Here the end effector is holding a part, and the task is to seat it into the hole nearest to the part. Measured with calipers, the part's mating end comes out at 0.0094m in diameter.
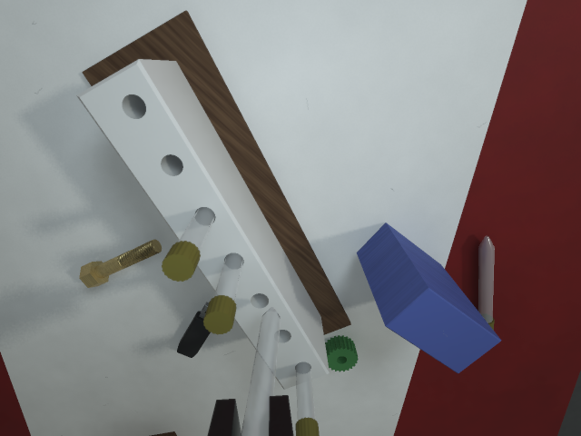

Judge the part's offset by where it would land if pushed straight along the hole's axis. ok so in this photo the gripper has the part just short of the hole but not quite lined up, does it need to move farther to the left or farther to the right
farther to the left
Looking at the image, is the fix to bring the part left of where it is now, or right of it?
The fix is to bring it left.
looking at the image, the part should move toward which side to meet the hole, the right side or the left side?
the left side
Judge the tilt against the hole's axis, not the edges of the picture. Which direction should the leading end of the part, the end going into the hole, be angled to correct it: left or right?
left
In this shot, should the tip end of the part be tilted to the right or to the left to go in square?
It should be tilted to the left.
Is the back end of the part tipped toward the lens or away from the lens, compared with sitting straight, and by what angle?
Toward the lens, 3°
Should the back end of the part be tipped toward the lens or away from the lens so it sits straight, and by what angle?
Away from the lens, 3°
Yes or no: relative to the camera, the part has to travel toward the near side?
No
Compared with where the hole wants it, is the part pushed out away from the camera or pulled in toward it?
Pulled in
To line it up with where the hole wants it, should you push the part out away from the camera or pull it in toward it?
Push out
